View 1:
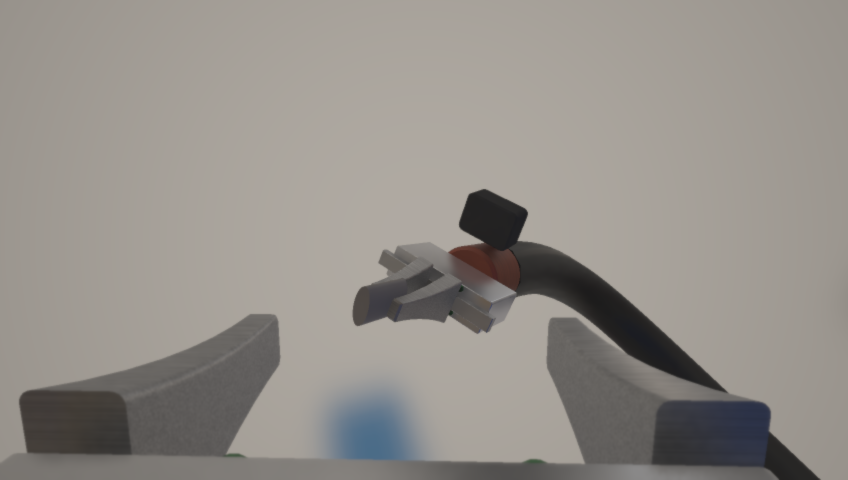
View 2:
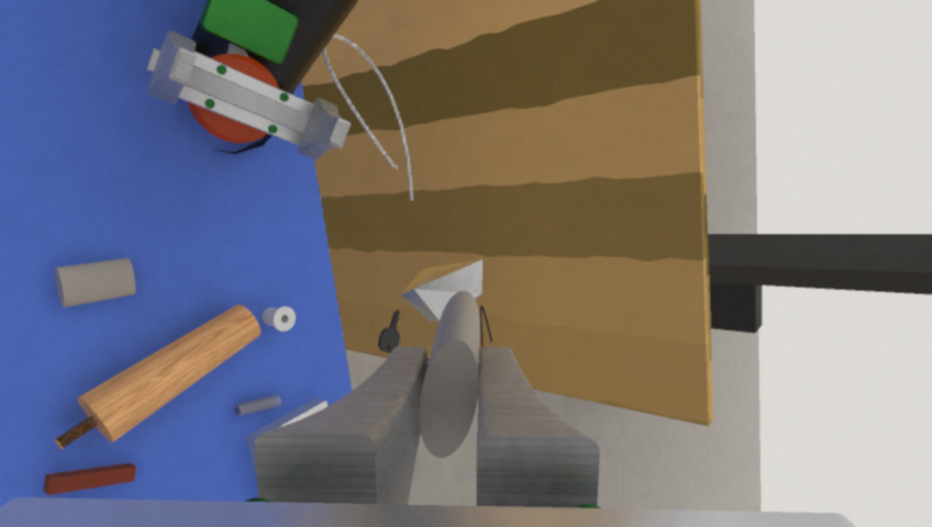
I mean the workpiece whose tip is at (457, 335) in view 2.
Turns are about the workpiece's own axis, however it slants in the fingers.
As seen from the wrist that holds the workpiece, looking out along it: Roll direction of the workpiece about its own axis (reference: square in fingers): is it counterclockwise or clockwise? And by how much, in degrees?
9° clockwise

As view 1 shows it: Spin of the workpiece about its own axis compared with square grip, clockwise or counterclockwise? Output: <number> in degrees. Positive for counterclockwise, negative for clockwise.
9

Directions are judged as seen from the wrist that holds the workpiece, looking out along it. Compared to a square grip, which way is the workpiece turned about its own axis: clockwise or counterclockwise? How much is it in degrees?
9° clockwise

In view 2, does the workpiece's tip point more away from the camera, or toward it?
Away

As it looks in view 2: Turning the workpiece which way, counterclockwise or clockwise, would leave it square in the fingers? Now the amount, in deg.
9° counterclockwise
